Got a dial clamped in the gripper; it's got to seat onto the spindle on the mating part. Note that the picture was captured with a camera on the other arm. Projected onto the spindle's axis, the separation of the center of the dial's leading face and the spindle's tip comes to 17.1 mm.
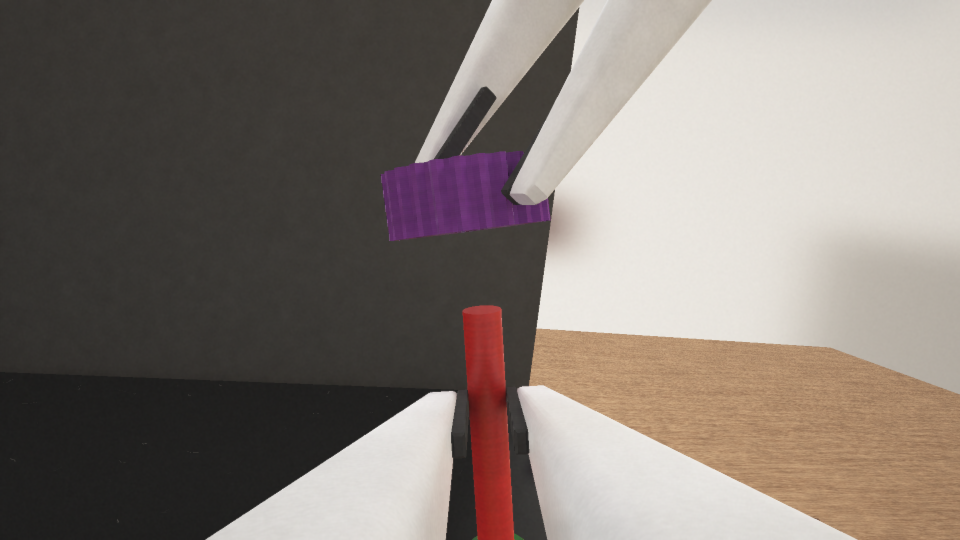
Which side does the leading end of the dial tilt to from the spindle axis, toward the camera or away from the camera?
toward

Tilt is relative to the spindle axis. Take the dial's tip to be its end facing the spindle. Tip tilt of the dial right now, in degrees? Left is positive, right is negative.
-4°

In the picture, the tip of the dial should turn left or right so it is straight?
left

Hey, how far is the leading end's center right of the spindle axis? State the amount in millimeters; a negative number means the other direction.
-1.4
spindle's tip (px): [481, 309]
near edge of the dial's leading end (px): [469, 230]
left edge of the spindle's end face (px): [462, 311]
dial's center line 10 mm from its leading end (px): [464, 184]
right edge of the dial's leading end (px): [544, 221]
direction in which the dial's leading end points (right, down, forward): [0.13, 0.99, 0.06]
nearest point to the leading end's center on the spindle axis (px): [477, 231]
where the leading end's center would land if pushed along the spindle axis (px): [475, 307]
